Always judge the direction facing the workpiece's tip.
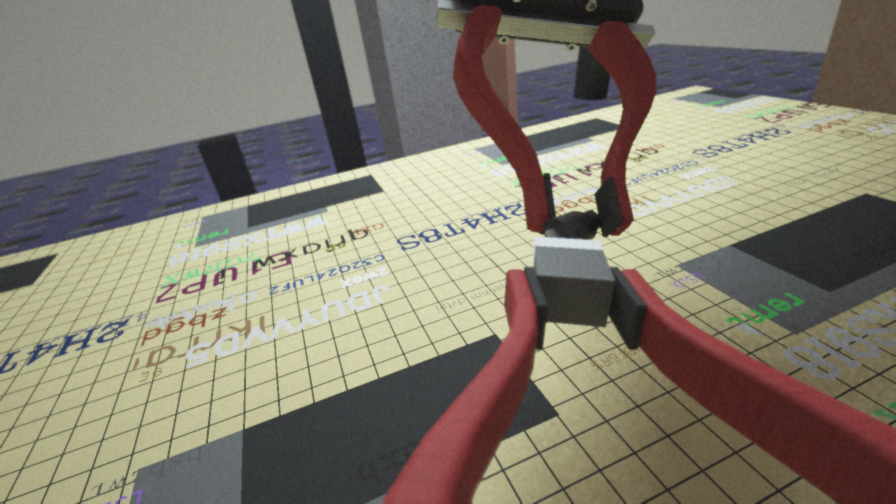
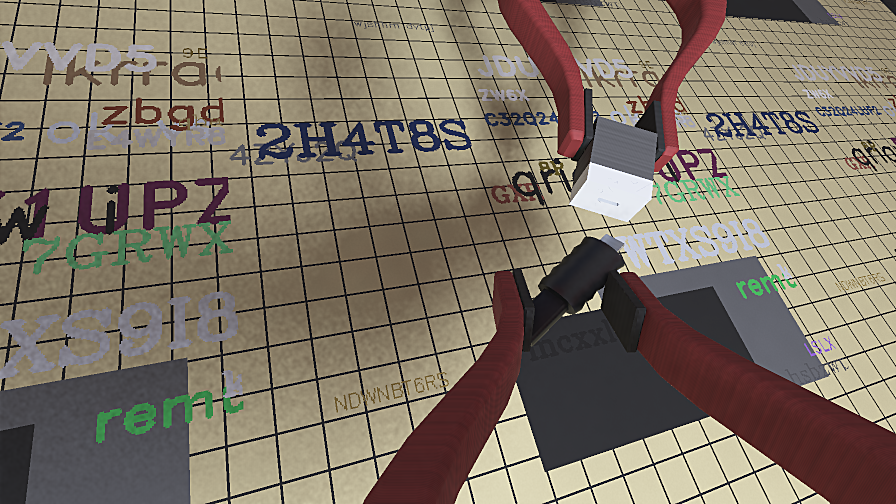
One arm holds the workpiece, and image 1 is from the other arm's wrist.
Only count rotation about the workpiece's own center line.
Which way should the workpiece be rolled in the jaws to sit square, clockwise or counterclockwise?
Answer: counterclockwise
